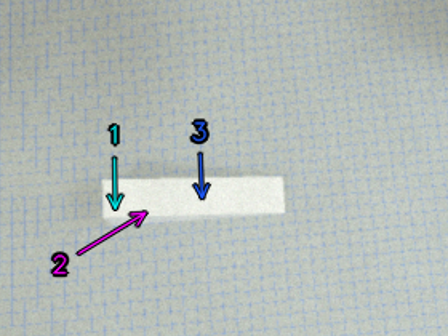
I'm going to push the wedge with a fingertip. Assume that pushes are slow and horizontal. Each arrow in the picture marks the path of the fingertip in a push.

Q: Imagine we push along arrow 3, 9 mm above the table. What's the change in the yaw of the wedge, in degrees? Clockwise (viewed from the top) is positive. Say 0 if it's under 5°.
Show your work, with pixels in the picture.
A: The push goes from (200, 153) to (202, 197).
In the picture, it goes mostly down.
The center of mass is at (175, 200).
The push's line passes right of the center of mass.
Pushing down, right of the center of mass, turns it clockwise.
Answer: 19
